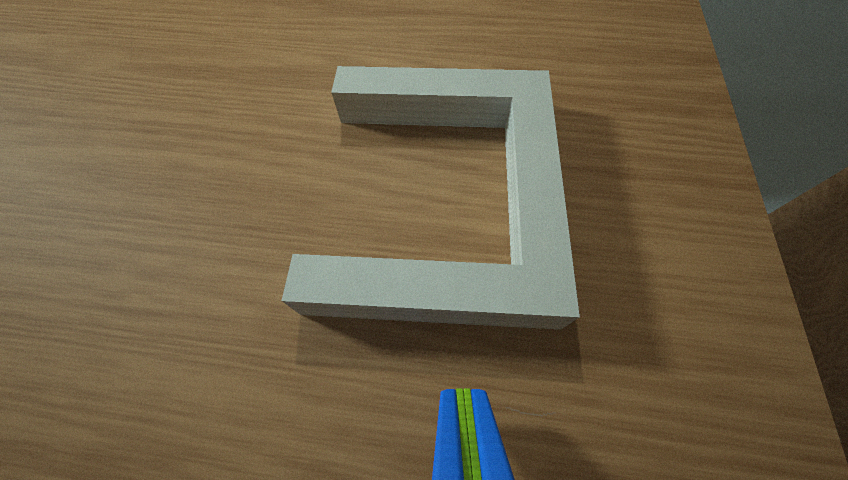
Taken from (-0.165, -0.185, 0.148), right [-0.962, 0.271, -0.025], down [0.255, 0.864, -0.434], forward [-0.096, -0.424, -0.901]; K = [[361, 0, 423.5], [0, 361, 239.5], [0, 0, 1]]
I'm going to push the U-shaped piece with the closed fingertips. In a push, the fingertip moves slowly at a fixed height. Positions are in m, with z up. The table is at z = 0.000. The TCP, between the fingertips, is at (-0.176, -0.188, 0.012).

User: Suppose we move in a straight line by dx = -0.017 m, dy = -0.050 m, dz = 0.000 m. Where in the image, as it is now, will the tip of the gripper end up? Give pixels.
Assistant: (463, 255)

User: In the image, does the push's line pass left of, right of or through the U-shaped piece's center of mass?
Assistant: Through it

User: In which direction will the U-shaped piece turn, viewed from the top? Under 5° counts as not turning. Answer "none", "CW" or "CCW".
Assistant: none

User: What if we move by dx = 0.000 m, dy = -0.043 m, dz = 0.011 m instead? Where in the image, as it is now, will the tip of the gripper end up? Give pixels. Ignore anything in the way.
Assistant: (427, 271)

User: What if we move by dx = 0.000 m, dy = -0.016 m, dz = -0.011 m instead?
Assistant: (447, 353)
